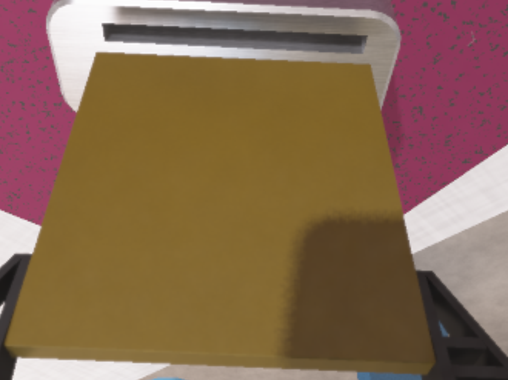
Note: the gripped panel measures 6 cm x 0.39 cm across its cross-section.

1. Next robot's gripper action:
It's lined up and straight, so push it straight in.
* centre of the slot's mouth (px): (234, 38)
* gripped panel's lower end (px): (233, 64)
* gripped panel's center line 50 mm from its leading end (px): (225, 243)
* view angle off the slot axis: 32°
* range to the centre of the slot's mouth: 13.8 cm
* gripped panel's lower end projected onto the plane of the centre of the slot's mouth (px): (234, 39)
